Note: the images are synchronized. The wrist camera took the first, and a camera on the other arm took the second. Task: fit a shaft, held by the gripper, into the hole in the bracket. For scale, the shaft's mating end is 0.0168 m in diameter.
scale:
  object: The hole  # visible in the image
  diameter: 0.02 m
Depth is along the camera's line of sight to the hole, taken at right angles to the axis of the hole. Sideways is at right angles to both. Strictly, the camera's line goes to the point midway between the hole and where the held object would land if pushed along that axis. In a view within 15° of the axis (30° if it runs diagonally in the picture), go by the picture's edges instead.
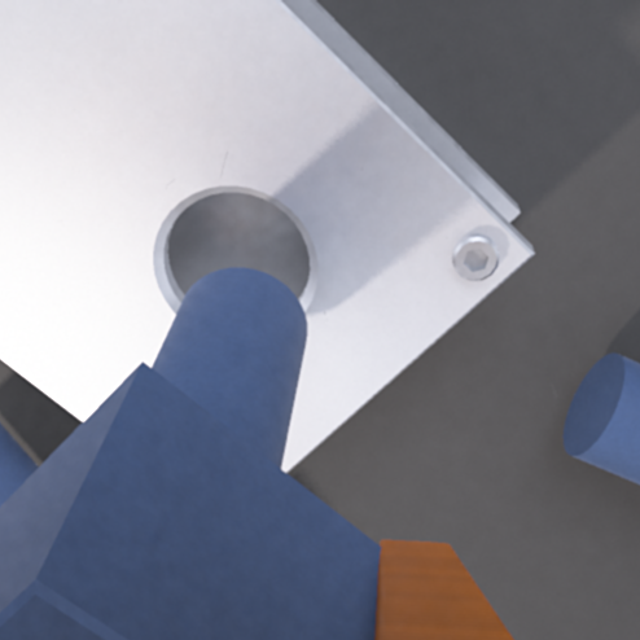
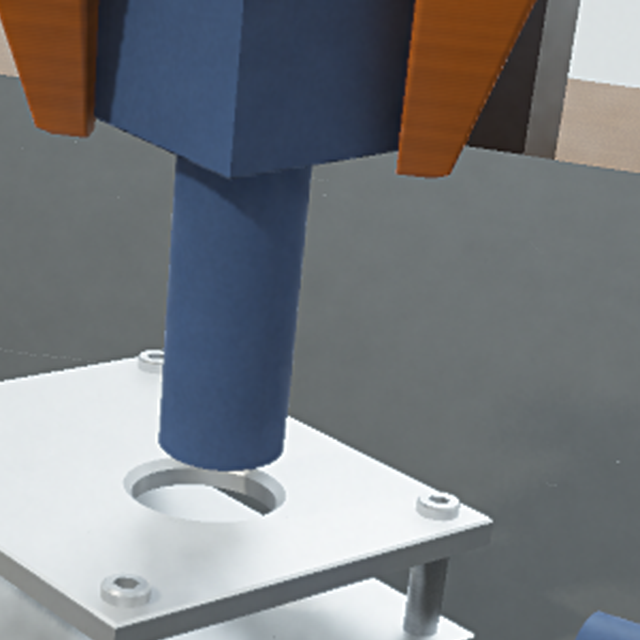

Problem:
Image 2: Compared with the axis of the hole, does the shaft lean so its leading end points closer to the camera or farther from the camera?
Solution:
Farther
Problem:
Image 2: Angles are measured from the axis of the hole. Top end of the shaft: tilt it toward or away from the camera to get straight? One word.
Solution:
away
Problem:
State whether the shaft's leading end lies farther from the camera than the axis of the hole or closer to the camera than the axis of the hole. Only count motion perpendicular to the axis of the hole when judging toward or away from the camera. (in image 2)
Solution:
Closer
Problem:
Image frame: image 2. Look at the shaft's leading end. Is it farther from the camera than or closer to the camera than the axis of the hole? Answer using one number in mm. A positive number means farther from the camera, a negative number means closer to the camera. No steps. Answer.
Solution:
-5.0
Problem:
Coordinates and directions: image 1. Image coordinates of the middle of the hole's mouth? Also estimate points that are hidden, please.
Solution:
(235, 267)
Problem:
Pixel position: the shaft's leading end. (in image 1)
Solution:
(243, 327)
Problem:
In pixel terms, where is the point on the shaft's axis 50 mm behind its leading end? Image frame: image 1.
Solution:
(151, 607)
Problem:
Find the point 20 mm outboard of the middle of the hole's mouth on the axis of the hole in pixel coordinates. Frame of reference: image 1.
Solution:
(207, 329)
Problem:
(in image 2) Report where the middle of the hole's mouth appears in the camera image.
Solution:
(204, 488)
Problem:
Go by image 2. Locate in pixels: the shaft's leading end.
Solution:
(221, 443)
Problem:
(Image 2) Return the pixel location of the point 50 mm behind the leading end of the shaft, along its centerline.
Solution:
(252, 65)
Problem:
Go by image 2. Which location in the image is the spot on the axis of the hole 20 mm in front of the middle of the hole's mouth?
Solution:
(217, 349)
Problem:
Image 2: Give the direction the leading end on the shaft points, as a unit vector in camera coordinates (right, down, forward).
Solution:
[-0.08, 0.87, 0.49]
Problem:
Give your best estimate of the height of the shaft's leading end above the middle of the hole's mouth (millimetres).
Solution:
8.7 mm
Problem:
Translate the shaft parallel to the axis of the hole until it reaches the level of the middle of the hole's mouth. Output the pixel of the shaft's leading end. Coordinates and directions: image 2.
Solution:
(215, 503)
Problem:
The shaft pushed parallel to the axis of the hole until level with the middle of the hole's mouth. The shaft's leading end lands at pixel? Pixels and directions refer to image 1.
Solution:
(252, 301)
